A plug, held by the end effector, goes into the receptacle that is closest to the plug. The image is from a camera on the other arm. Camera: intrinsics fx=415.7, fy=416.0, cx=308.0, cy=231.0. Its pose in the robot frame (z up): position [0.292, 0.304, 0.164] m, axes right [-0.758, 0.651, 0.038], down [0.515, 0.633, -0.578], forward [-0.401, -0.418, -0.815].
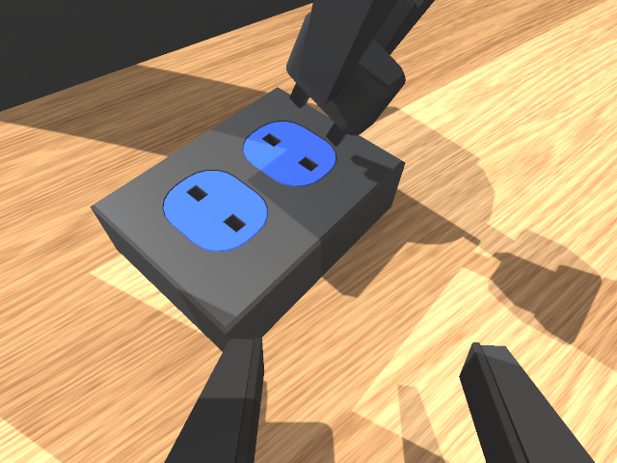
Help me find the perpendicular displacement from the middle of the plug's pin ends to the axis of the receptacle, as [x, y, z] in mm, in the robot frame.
[9.4, -5.1, 0.0]
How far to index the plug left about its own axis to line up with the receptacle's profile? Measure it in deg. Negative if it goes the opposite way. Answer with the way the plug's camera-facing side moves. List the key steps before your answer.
Across its lower end, its midline runs from (291, 96) to (338, 145)
Matched to the receptacle, that would run from (291, 96) to (338, 145)
So it's rolled about 0°
=> 0
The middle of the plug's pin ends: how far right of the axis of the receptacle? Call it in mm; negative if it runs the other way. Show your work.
Lower end at (315, 121), receptacle at (289, 151)
Gap along the axis ≈ 15.5 mm
Pushed straight in, it lands at (313, 148)
Its miss has a component of 23.6 px right
Scale that way ≈ 2.25 px/mm
Offset = 23.6 / 2.25 = 10.5 mm
=> 10.5
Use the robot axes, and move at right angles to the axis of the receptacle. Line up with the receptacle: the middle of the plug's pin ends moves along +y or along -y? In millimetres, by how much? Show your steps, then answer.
Move right ≈ -10.5 mm, along [-0.75, 0.66, 0.00]
Move farther from the camera ≈ -2.4 mm, along [-0.66, -0.75, 0.00]
y: -10.5 × 0.66 + -2.4 × -0.75 = -5.1 mm
=> -y, 5.1 mm
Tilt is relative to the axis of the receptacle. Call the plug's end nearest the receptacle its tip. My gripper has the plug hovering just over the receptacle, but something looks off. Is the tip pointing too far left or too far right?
Too far left.
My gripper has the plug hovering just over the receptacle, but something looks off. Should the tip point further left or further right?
Further right.
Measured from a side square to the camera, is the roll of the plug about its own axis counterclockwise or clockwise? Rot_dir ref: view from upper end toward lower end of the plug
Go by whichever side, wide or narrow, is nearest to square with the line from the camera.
Clockwise
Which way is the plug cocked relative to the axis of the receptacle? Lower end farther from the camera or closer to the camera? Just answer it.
Farther
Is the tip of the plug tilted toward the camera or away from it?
away
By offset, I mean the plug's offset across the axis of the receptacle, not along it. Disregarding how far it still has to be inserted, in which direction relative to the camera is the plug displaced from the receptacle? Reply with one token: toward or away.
away
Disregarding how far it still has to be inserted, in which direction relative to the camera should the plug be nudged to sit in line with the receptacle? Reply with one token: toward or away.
toward
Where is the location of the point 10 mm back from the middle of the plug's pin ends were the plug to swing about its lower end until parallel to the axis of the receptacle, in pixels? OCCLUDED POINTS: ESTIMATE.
(316, 101)
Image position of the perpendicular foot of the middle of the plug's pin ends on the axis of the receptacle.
(289, 123)
